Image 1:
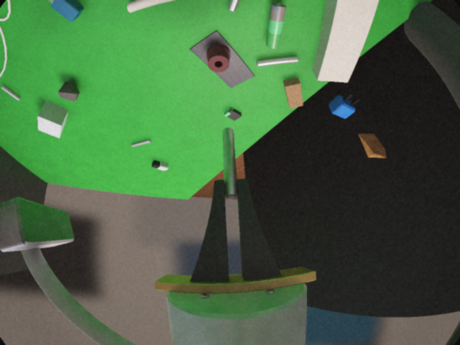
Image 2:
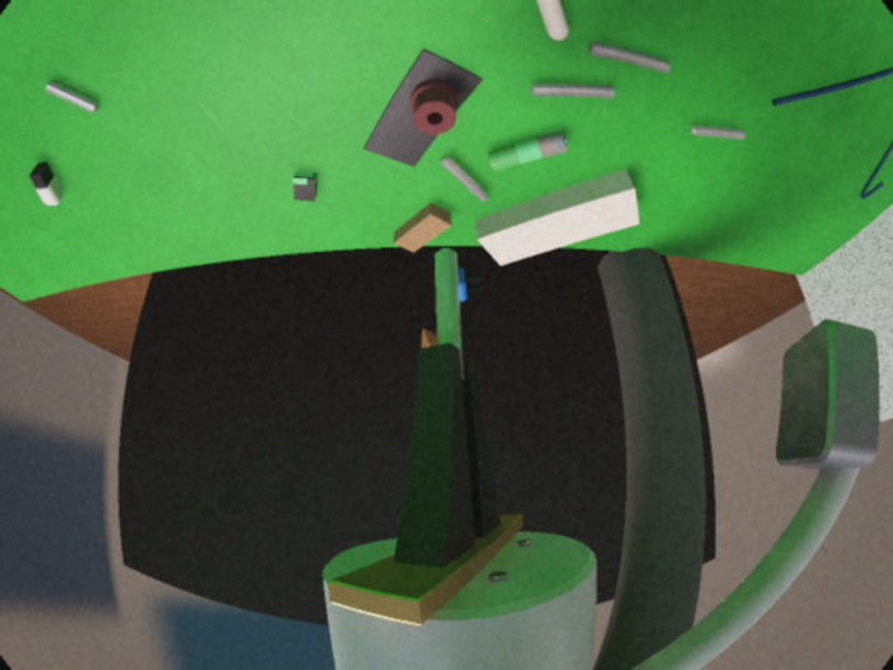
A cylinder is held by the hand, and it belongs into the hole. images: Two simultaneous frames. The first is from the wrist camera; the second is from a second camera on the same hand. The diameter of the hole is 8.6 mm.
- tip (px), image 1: (227, 129)
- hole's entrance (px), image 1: (218, 64)
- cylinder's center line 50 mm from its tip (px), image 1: (231, 196)
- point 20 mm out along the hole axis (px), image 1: (218, 75)
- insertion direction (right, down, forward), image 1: [-0.05, -0.94, 0.35]
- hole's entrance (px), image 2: (435, 118)
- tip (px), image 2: (445, 252)
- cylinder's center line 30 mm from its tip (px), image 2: (448, 324)
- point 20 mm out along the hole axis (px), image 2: (435, 140)
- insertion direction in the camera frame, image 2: [-0.04, -0.94, 0.35]
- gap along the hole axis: 83.9 mm
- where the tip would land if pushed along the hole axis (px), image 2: (438, 126)
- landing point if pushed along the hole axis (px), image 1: (224, 64)
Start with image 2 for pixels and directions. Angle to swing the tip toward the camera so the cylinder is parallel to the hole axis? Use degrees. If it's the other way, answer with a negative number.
-0.2
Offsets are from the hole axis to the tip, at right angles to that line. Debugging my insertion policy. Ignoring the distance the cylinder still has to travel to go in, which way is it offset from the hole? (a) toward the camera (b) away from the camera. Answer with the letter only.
b
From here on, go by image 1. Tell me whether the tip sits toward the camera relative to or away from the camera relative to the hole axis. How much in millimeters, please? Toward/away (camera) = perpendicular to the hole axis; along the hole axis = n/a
away, 0.4 mm
